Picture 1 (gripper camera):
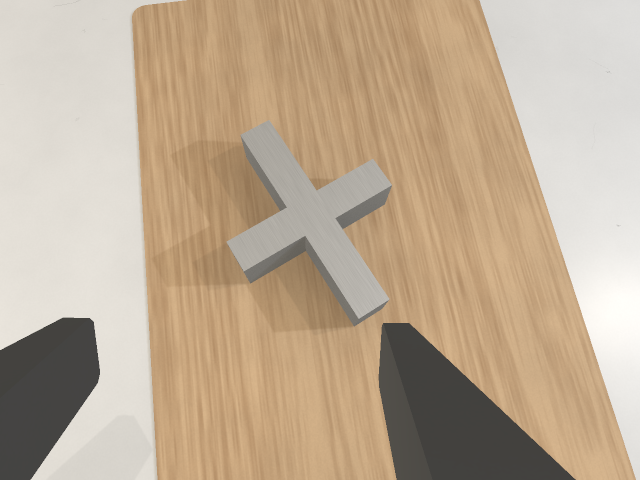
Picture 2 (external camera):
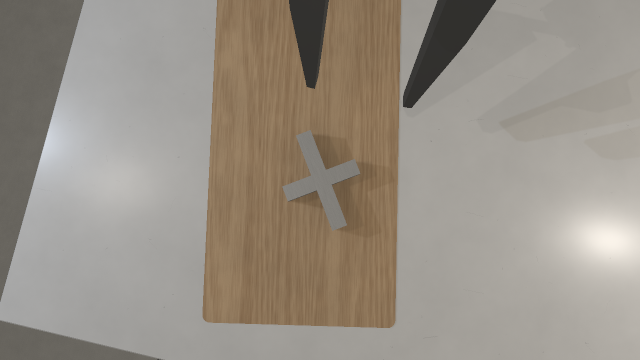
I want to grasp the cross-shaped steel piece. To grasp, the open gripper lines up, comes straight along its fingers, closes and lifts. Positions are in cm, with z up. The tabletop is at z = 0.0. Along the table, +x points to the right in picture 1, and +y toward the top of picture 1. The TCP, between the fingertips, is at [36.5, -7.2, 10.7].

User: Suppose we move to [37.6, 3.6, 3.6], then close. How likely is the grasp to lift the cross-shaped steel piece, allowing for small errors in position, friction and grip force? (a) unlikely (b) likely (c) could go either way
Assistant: a

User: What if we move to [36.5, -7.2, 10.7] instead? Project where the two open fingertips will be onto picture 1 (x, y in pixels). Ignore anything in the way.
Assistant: [96, 348] and [380, 352]

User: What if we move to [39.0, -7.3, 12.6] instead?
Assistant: [177, 343] and [511, 348]

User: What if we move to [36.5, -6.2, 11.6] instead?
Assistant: [86, 299] and [383, 303]

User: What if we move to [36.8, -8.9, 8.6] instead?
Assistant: [130, 421] and [382, 424]
